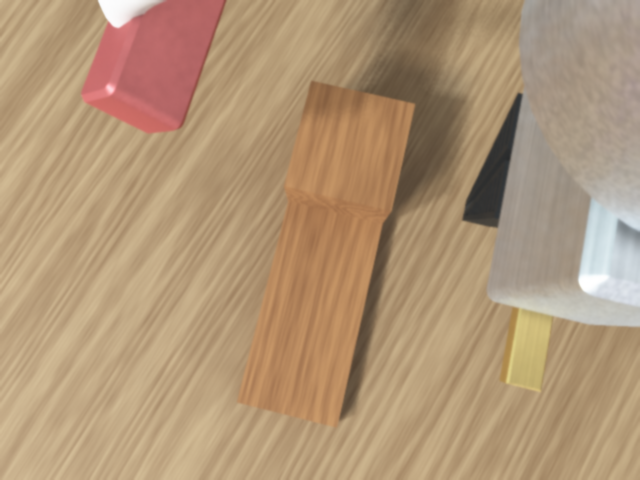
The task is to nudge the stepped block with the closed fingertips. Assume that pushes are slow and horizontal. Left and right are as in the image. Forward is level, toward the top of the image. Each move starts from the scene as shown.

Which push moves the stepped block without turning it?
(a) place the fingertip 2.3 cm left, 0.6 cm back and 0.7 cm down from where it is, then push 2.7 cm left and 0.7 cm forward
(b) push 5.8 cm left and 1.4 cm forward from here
(a)

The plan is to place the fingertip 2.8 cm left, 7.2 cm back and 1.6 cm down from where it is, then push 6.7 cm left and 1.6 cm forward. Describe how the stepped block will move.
It slides, and turns clockwise by about 30° (seen from above).

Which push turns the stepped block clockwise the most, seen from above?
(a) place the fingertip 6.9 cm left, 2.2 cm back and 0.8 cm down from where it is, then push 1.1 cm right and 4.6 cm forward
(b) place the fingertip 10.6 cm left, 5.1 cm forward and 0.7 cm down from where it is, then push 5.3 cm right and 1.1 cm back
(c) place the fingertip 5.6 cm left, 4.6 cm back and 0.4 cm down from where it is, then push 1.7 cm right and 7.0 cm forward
(b)

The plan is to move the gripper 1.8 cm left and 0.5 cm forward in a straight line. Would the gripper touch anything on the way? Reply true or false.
false

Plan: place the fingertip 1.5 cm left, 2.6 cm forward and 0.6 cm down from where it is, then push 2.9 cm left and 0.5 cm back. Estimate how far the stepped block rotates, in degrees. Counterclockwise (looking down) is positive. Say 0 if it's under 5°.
7

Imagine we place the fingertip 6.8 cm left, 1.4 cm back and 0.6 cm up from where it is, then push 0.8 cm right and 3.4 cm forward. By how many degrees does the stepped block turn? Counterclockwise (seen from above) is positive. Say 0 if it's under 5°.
0

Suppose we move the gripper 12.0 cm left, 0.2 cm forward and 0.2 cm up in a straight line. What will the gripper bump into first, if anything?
The stepped block
